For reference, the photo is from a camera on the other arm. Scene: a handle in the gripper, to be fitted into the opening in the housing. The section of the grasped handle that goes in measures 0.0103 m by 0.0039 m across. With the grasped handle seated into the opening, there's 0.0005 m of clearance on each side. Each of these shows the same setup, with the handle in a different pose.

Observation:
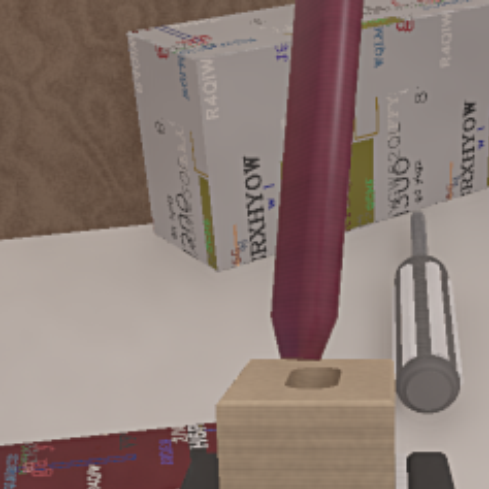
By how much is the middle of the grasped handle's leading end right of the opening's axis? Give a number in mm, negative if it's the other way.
-1
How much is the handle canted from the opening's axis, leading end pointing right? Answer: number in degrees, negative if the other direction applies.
-6.3
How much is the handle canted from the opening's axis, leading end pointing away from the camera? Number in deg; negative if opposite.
-12.1
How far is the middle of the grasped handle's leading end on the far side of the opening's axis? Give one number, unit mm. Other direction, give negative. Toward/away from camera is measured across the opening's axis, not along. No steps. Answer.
1

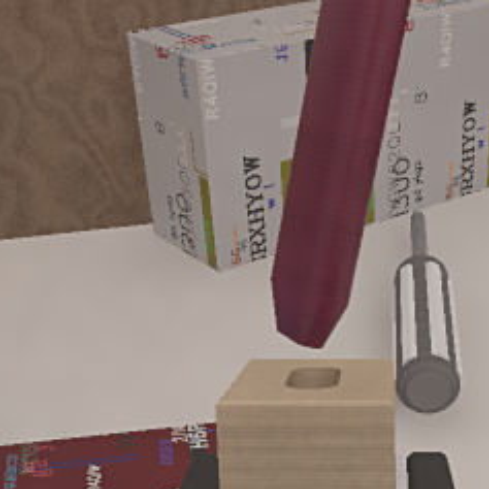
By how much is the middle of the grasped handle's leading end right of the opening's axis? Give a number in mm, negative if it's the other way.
-1
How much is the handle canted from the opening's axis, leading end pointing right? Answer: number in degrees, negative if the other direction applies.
-12.6
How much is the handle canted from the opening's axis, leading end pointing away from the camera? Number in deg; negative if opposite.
2.3
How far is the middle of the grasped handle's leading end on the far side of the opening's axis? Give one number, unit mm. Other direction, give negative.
-13

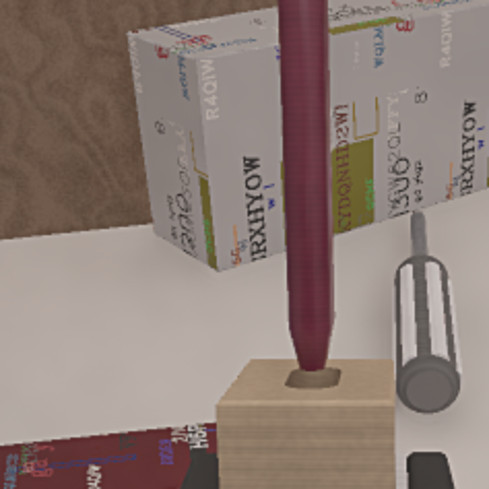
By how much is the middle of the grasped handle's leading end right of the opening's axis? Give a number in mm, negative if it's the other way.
0
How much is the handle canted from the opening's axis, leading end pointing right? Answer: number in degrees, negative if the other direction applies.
0.0
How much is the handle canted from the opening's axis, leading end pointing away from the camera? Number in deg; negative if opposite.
0.0
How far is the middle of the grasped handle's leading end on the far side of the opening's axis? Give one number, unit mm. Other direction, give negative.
0

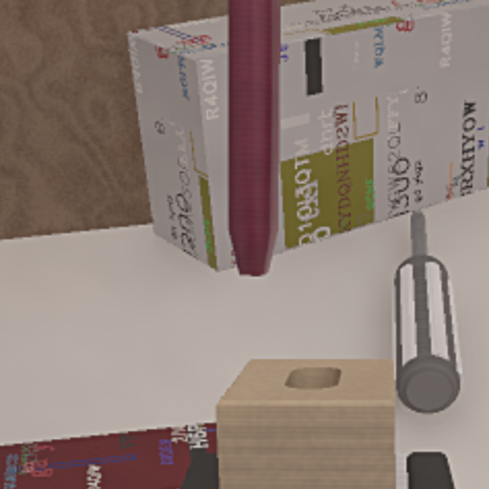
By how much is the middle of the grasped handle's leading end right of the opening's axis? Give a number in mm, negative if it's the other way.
-5
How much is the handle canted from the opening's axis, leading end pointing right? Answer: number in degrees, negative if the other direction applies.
-2.6
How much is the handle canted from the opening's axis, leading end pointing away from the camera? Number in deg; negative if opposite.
-0.7
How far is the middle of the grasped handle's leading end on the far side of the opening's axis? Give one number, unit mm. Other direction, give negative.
3

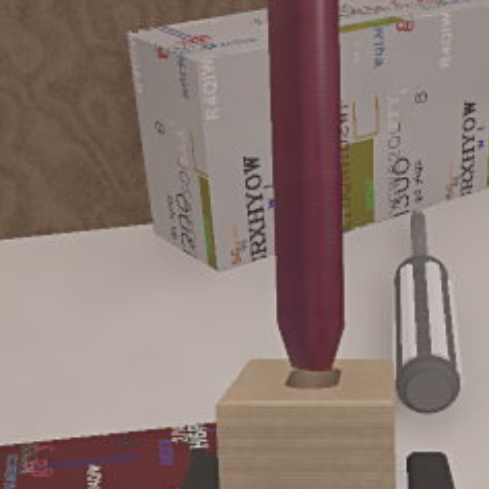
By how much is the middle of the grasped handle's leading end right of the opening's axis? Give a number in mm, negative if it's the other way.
0
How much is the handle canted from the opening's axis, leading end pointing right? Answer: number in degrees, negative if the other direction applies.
-0.2
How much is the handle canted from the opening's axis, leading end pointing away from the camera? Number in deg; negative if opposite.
-5.3
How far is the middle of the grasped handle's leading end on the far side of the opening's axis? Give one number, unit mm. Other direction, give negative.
-1

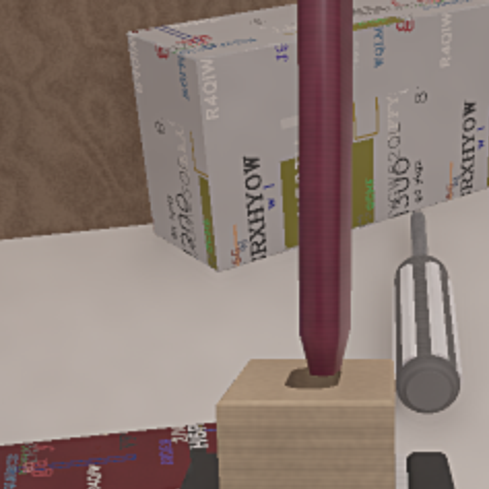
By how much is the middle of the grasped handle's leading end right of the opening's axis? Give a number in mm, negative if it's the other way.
1
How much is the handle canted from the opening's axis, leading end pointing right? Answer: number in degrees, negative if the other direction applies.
-1.5
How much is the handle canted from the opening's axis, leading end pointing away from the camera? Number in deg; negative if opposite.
-2.0
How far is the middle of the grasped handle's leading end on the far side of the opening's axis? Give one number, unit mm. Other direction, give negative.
2

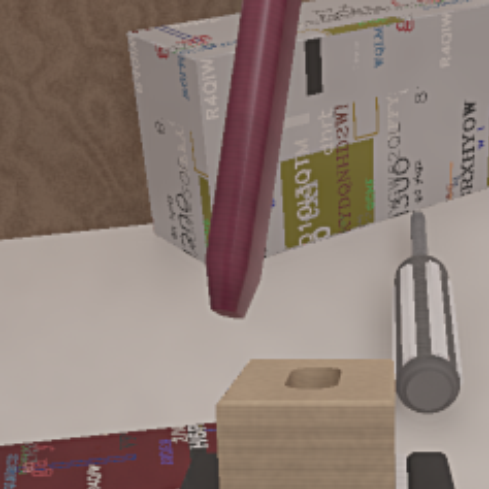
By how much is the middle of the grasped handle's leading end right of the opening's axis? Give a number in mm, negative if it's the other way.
-8
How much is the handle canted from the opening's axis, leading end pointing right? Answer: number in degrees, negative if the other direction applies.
-10.5
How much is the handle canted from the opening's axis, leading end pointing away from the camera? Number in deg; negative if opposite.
-12.9
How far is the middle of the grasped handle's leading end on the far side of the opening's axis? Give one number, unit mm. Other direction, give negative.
-2
